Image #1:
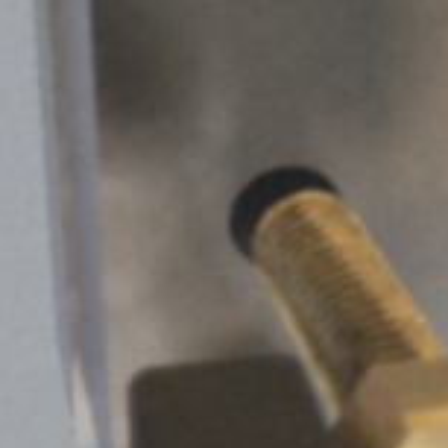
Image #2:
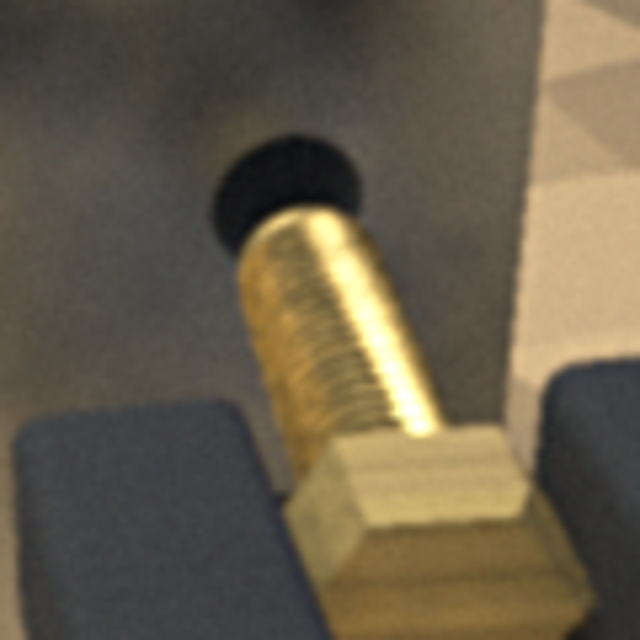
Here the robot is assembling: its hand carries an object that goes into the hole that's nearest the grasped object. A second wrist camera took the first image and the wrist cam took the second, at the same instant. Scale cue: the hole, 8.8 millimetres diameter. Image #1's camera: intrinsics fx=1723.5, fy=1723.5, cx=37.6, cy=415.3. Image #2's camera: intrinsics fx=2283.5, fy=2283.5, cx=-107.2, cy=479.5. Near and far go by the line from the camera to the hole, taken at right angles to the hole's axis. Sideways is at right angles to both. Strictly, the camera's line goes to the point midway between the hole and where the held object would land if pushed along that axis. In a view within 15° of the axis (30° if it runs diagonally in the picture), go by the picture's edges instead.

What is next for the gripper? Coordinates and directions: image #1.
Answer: Tilt the object's tail end 3.3° to the left, pivoting on its tip. Move the object 0.6 mm to the left and 1.1 mm away from the viewer. Then push it straight in.
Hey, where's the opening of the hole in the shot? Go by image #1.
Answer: [285, 218]
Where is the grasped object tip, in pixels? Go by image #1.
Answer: [303, 238]
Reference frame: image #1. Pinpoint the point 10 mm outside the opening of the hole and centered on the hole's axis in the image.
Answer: [315, 283]
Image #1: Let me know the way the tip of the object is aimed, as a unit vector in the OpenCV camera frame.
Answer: [-0.15, -0.55, 0.82]
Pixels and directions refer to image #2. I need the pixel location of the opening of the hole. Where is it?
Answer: [287, 204]
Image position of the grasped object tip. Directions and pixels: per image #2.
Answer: [307, 270]
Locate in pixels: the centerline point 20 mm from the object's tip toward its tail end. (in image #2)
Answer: [380, 470]
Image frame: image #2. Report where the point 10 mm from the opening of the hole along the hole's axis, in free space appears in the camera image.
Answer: [330, 290]
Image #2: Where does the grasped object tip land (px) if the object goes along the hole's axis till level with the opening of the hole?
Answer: [284, 223]
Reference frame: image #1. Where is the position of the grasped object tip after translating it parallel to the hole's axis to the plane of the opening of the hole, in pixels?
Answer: [287, 203]
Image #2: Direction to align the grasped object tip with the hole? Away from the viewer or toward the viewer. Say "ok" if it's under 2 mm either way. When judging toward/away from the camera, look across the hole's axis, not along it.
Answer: ok
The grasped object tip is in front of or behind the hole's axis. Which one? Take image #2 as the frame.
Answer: behind
